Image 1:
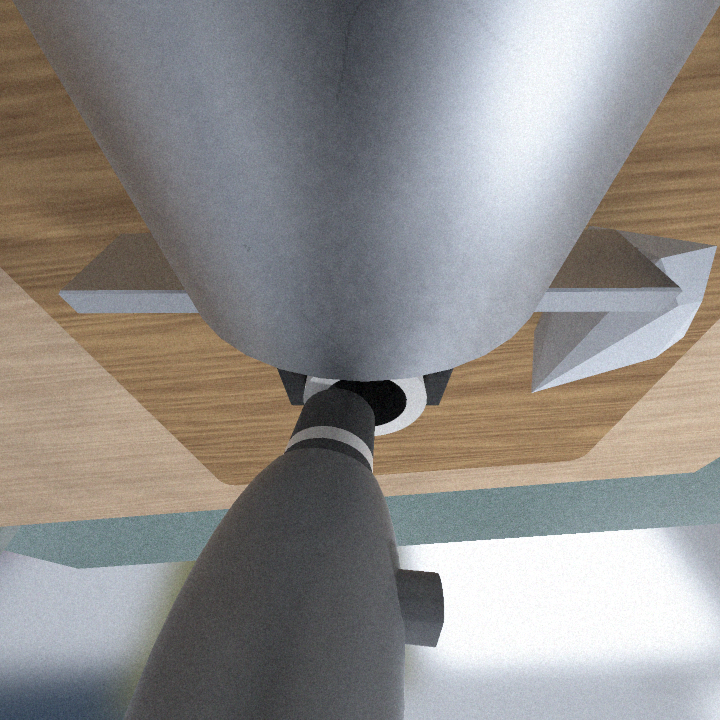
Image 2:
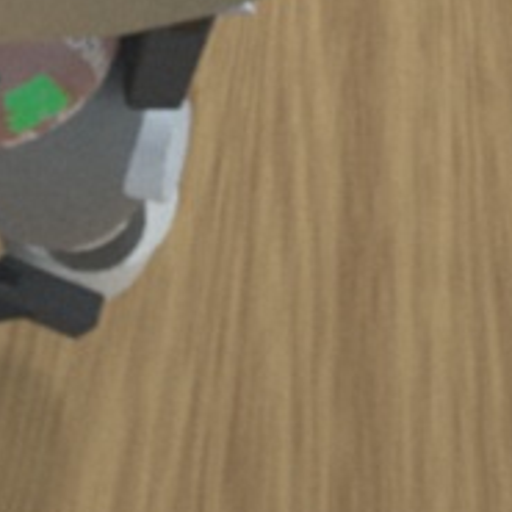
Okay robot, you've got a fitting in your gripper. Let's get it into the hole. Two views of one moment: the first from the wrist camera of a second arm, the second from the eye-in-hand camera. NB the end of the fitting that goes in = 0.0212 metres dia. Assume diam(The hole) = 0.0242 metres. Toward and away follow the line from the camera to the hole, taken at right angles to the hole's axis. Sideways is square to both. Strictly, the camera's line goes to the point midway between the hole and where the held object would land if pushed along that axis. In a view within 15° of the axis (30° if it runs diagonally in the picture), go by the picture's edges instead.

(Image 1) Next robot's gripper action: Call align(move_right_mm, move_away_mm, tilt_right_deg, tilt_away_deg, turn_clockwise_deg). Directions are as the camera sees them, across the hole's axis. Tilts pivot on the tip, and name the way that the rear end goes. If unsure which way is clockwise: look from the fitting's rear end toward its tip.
align(7.4, -3.1, 5, 15, 0)
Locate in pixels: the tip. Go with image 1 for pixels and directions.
(338, 417)
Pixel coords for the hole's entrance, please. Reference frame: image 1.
(364, 403)
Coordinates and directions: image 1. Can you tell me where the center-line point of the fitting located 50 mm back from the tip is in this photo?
(284, 655)
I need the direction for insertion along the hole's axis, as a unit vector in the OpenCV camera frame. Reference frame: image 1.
[0.01, -0.69, 0.72]
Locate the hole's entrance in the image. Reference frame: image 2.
(87, 181)
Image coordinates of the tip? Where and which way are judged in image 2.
(91, 217)
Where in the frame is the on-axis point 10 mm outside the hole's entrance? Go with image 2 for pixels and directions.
(93, 163)
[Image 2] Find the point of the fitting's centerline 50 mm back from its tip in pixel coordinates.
(31, 104)
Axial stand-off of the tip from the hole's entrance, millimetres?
3 mm
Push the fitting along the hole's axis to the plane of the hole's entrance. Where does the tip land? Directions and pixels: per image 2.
(89, 221)
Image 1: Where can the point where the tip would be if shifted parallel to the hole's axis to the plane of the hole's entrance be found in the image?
(339, 409)
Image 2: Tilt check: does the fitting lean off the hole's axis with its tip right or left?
right
